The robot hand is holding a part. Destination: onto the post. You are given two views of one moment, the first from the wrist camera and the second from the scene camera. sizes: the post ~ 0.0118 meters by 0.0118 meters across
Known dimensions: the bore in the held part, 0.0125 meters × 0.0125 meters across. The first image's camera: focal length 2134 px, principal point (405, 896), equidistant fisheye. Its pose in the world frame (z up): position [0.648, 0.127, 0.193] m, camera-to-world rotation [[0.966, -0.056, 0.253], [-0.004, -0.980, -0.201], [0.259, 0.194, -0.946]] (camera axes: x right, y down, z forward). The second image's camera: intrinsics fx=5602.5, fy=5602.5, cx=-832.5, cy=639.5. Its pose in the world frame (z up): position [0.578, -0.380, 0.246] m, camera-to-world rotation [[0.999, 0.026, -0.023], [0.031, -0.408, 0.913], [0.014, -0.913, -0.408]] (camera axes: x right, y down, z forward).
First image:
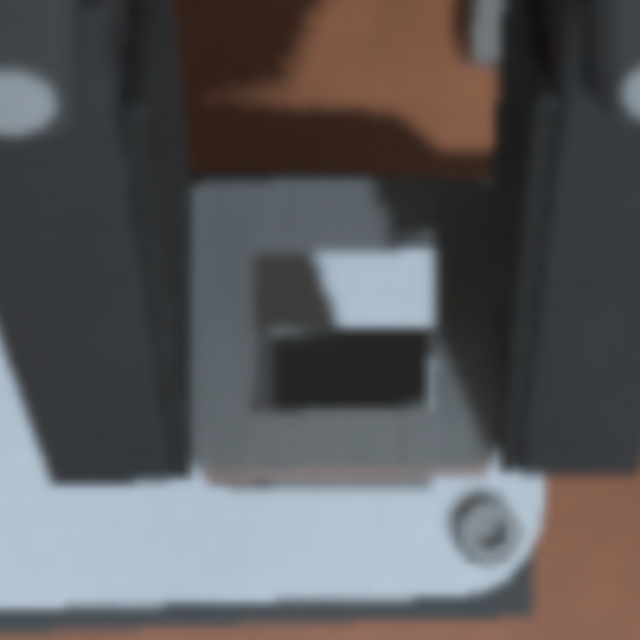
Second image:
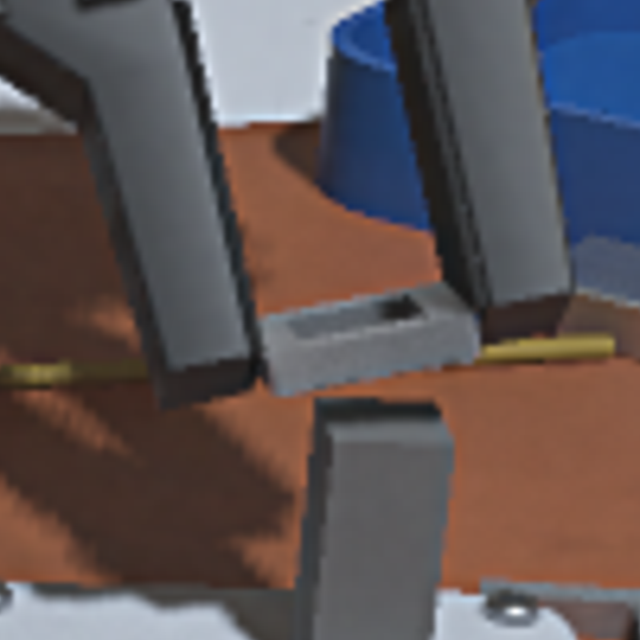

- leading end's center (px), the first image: (342, 337)
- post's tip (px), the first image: (353, 407)
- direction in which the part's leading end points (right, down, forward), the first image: [-0.02, 0.00, 1.00]
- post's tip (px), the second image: (384, 420)
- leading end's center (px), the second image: (362, 361)
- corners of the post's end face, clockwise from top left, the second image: (314, 396), (434, 399), (456, 444), (333, 441)
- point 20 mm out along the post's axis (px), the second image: (406, 227)
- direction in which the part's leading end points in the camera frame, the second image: [0.21, 0.96, 0.20]
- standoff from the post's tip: 4 mm
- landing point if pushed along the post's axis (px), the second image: (358, 401)
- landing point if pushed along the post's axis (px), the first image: (328, 341)

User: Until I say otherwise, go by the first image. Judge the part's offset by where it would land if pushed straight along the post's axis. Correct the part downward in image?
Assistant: Yes

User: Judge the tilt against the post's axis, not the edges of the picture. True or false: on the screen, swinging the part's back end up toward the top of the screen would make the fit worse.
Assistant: True

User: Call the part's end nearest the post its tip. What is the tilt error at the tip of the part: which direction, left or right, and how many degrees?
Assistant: Right, 13.3°
